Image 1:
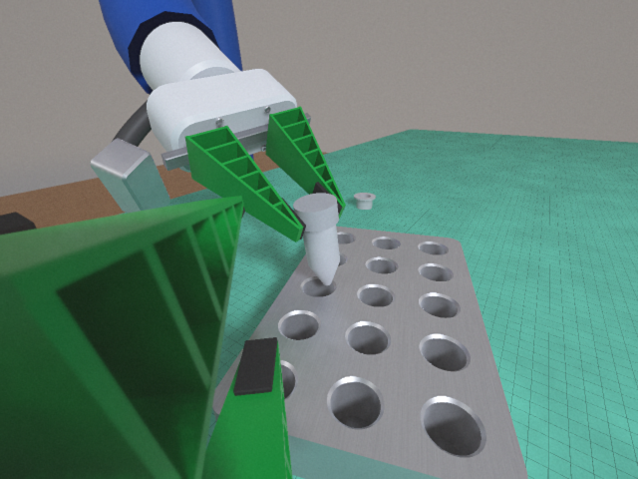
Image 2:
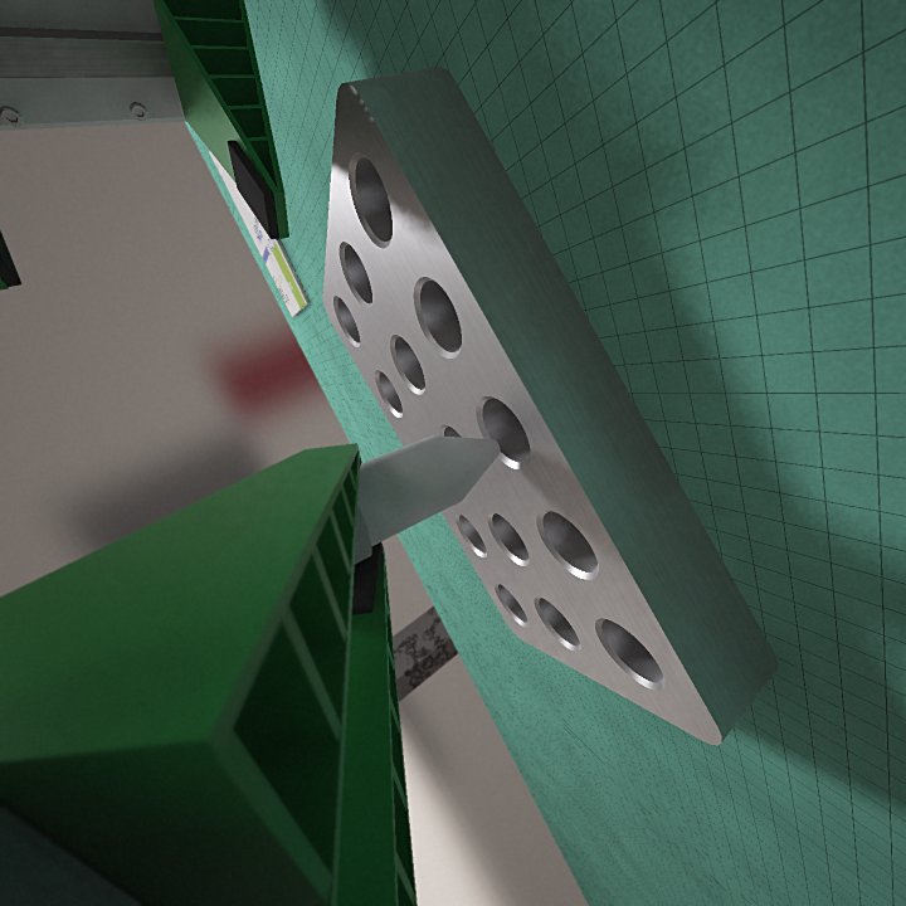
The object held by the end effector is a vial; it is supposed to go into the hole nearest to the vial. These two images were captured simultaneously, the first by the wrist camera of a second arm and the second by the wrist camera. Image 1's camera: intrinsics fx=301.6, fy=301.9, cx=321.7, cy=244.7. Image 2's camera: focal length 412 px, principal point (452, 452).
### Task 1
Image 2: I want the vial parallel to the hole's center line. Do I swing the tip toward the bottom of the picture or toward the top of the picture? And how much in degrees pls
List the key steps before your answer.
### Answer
Tip at (494, 447)
30 mm back along its center line: (410, 484)
If it were straight, that would be at (413, 497)
The difference has a component of 12.5 px toward the top of the picture
At about 3.59 px/mm, that's 12.5 / 3.59 = 3.5 mm
Its tail end leans asin(3.5 / 30) = 7° that way, so its tip points toward the bottom of the picture
So: 7 degrees up

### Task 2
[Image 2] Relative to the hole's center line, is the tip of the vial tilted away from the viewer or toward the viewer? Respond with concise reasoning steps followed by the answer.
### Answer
If it were straight, the vial would be seen about 63° from end-on
It's seen about 58° from end-on
Its tail end leans 63 - 58 = 5° toward the viewer, so its tip points away from the viewer
So: away

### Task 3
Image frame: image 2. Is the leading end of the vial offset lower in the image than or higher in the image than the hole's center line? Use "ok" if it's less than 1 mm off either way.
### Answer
lower

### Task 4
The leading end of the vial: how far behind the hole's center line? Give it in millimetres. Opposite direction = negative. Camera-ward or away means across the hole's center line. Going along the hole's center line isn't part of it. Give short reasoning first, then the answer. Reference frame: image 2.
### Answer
Image 2: tip at (494, 447), hole at (501, 433)
Image 1: tip at (327, 283), hole at (318, 286)
Let g be the gap along the axis, d the offset away from image 2's camera, and s the offset downward in image 2
s ≈ 2.5 mm
In image 2 it looks 4.0 mm out along the axis: 0.88 g + 0.47 d - 0.01 s = 4.0
In image 1 it looks 6.0 mm across the axis (right is positive): 0.98 d + 0.22 s = 6.0
Solving: g = 1.6 mm, d = 5.6 mm
So: 5.6
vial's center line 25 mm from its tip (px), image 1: (322, 252)
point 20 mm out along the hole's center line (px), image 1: (318, 260)
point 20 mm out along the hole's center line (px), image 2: (447, 466)
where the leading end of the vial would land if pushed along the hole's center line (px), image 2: (498, 444)
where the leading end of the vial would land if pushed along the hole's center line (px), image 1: (327, 284)
